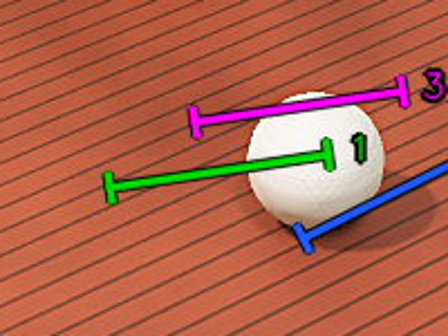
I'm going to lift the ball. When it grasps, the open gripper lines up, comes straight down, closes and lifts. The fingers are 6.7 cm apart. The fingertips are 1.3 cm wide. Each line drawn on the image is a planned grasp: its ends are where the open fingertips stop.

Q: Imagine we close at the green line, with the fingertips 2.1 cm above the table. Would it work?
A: No.
